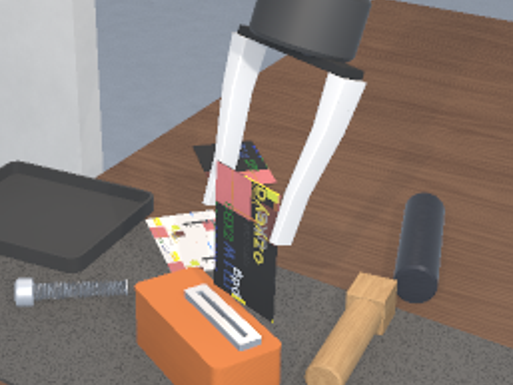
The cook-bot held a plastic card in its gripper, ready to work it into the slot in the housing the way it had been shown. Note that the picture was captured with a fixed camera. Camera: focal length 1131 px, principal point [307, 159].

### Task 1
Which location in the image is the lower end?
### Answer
[242, 303]
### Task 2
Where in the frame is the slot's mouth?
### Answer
[221, 312]
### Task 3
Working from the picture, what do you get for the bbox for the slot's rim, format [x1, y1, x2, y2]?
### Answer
[197, 290, 248, 336]
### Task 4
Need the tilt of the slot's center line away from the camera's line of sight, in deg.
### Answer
57
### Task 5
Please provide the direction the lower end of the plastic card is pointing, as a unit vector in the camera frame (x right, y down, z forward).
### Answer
[-0.06, 0.89, 0.45]
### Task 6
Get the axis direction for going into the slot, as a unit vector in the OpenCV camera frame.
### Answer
[-0.03, 0.90, 0.43]
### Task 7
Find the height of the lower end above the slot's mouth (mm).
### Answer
2.1
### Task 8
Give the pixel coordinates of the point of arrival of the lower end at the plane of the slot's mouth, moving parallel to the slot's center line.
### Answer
[242, 306]
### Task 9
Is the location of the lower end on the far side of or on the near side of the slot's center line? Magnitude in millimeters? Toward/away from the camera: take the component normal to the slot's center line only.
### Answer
7.4 mm to the far side
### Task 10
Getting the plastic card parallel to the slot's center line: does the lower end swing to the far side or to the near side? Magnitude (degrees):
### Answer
1° to the near side
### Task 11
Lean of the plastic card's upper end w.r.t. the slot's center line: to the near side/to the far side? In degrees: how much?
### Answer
1° to the near side
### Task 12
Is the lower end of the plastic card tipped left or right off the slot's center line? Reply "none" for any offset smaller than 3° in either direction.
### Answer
none
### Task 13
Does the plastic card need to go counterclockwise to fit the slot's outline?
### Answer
No
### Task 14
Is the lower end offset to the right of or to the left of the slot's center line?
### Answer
right
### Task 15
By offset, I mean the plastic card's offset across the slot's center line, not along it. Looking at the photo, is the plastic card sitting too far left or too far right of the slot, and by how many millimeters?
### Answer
Too far right, 12.5 mm
